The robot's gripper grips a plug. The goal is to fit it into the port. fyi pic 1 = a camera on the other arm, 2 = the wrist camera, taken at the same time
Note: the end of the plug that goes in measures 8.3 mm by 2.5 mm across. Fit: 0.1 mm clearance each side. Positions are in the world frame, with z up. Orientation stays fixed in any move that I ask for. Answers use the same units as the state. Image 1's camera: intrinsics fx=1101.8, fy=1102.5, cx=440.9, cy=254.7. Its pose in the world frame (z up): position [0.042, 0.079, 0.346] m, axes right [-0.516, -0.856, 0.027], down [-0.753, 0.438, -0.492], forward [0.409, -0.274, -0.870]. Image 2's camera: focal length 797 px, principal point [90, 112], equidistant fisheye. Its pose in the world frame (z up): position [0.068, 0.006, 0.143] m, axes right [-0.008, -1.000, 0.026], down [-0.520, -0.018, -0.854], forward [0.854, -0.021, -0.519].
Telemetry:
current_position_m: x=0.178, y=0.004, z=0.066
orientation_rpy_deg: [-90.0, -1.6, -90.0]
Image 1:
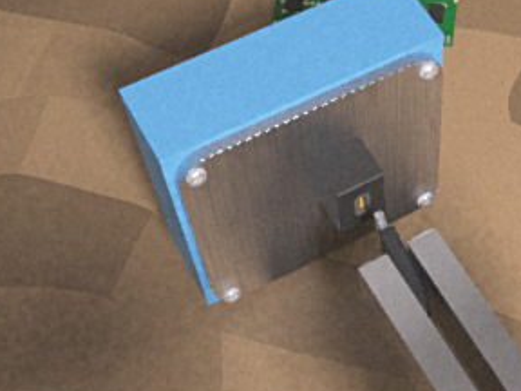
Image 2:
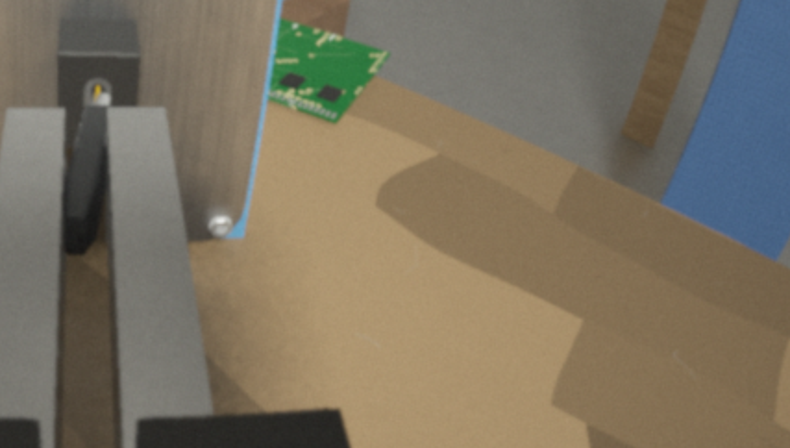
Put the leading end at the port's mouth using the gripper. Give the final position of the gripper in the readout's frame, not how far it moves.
x=0.186, y=0.005, z=0.063

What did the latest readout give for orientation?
[-90.0, -1.6, -90.0]
